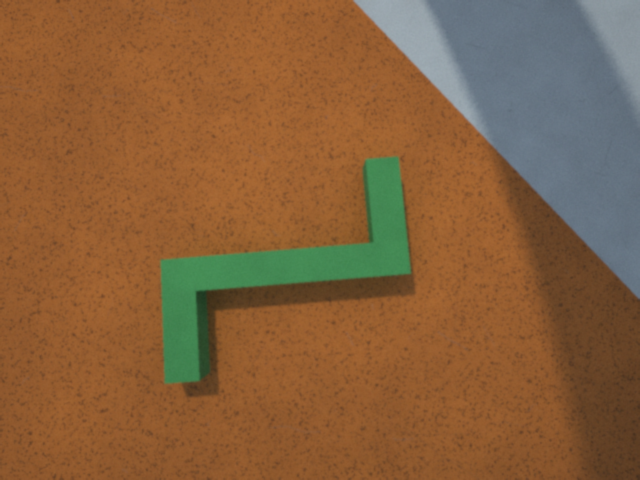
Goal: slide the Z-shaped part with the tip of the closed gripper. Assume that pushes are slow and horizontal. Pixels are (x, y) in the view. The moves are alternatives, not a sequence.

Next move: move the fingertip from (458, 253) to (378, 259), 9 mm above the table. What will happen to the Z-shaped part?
It slides along with almost no turn.

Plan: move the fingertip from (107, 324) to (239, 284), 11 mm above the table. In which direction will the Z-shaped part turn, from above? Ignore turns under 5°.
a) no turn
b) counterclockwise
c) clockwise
a

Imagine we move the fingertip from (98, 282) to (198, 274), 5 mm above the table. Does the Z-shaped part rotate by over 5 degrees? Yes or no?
No

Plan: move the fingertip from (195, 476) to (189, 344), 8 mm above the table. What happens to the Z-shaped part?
It slides, and turns clockwise by about 15° (seen from above).

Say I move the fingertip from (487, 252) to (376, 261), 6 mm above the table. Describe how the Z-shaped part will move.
It slides along with almost no turn.

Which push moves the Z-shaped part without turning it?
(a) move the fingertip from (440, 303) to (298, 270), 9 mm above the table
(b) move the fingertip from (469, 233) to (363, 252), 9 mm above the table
(b)
